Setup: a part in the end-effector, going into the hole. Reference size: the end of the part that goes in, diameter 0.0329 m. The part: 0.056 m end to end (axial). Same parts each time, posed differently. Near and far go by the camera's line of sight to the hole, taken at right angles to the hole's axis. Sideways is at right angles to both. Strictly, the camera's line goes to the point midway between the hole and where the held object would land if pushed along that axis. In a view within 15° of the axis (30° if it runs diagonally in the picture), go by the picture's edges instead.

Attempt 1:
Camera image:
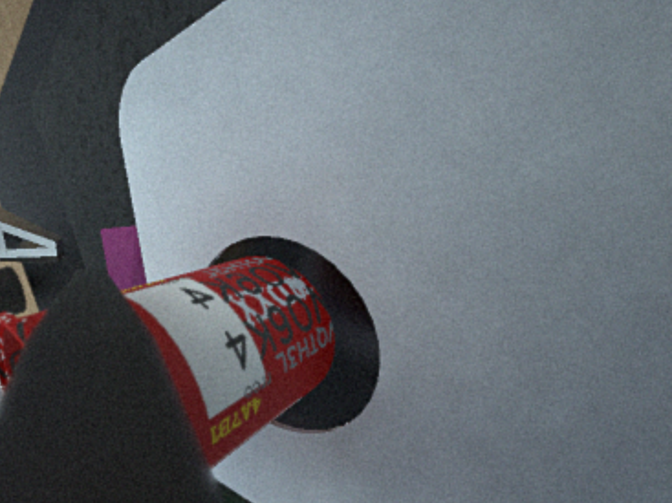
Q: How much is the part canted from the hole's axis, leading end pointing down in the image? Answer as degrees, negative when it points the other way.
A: 0
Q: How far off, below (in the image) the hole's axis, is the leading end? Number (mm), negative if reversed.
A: -3
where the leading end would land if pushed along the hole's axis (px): x=263, y=328

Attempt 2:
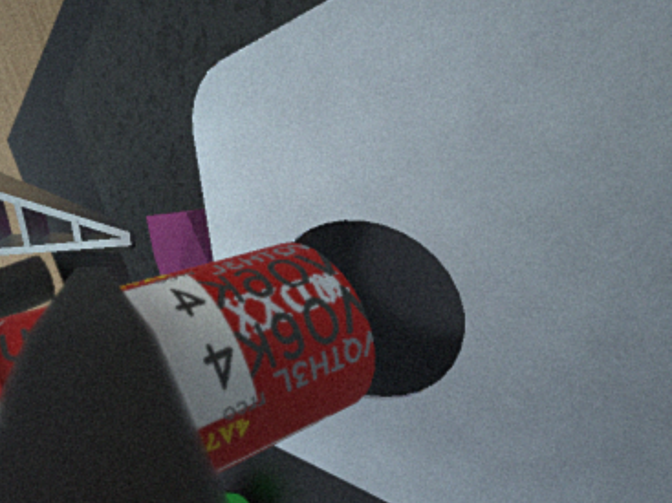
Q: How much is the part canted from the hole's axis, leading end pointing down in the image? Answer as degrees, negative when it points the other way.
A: 8
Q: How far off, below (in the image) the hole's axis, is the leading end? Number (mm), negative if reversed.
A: -2
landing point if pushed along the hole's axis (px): x=393, y=276

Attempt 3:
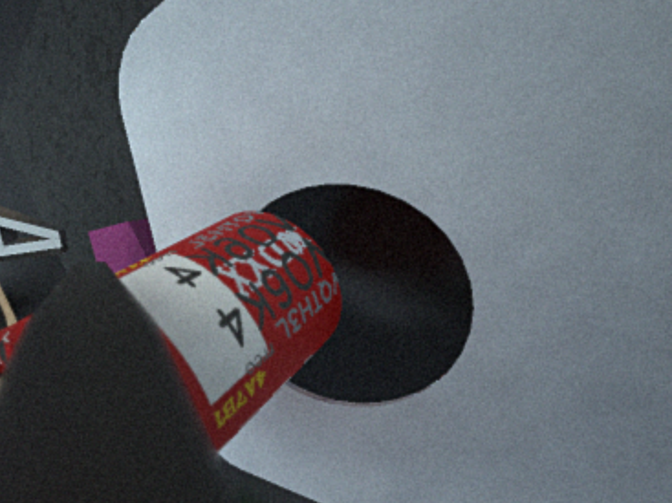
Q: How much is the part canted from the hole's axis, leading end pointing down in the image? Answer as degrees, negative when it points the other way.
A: -4
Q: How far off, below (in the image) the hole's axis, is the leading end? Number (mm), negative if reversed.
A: -10
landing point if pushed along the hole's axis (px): x=273, y=280

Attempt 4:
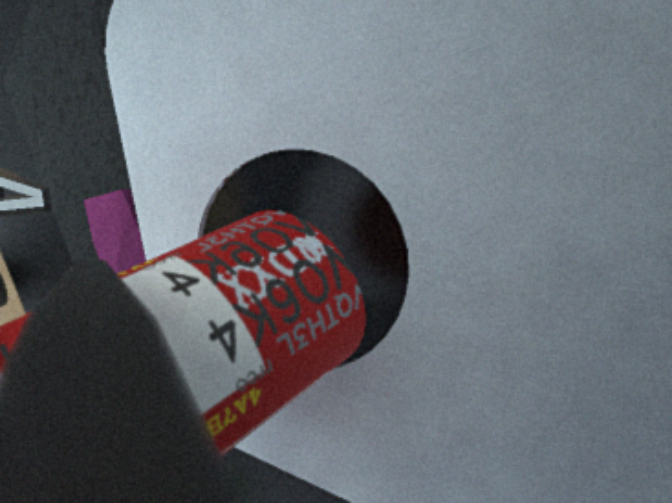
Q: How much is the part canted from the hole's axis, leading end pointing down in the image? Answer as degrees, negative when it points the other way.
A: -3
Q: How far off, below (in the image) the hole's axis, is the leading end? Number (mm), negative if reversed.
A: 4
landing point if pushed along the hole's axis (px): x=302, y=283

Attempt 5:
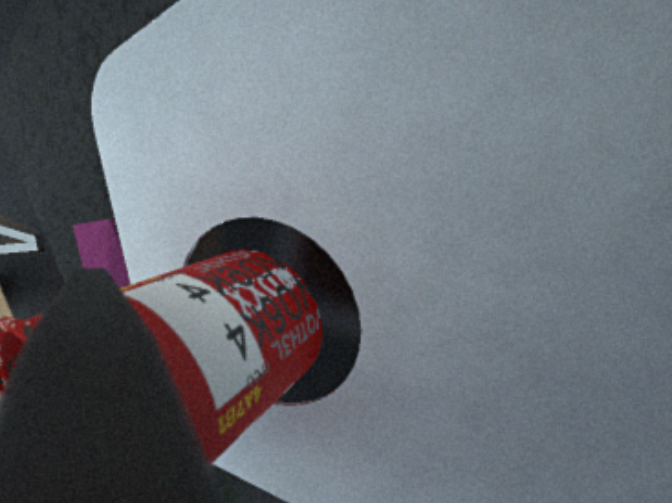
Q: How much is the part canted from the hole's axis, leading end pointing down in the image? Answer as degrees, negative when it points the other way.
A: 0
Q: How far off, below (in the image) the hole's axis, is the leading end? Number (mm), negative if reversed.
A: 0
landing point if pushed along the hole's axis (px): x=252, y=318

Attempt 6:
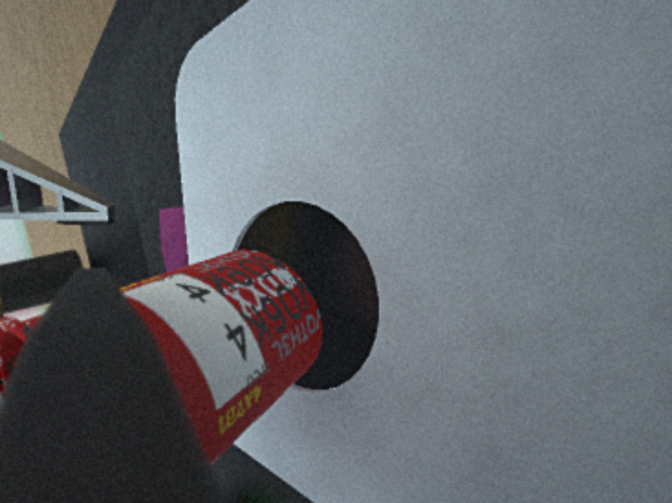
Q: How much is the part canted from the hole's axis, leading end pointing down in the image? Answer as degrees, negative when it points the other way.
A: -11
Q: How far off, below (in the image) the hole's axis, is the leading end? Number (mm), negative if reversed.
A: 2
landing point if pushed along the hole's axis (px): x=294, y=307

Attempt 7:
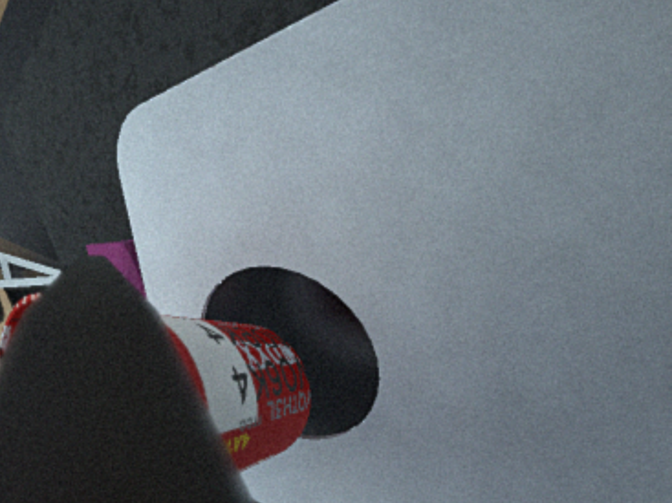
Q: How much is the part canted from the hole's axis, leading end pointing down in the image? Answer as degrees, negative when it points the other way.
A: 16
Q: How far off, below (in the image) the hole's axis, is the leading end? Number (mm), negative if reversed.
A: 3
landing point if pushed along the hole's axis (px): x=266, y=374

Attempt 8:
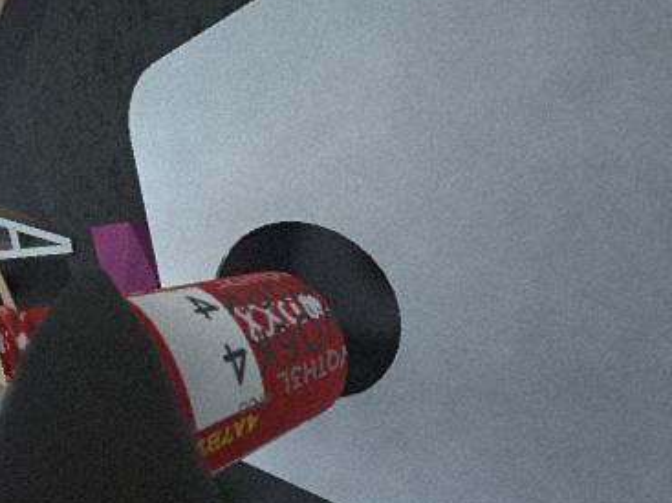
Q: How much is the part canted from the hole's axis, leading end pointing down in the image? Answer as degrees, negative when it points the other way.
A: 12
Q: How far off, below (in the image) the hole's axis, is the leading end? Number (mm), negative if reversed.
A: 4
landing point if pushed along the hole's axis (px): x=312, y=321
